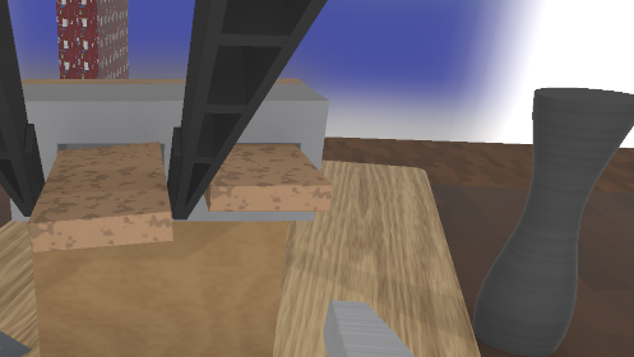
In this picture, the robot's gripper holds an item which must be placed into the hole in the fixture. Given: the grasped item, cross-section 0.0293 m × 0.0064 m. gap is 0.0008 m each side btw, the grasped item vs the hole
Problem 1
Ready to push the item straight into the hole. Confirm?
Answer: No. Turn the item 5 deg clockwise, as seen from its back end. Then slide it straight in.

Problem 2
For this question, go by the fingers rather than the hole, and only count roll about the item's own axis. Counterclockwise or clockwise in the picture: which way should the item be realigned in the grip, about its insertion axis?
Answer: clockwise

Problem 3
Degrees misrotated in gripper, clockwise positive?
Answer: -6°

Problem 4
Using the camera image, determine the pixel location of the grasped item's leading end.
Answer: x=110, y=156

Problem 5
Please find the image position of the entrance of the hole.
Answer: x=110, y=157

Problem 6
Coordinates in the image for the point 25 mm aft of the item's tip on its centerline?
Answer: x=107, y=180

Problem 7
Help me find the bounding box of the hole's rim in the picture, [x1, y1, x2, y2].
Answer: [57, 144, 163, 171]

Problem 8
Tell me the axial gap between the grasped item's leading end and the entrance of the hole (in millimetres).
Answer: 0.3 mm

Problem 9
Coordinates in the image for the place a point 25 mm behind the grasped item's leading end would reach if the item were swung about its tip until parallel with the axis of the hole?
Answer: x=107, y=182

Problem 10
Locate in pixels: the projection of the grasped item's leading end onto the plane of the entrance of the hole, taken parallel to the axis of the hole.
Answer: x=110, y=156
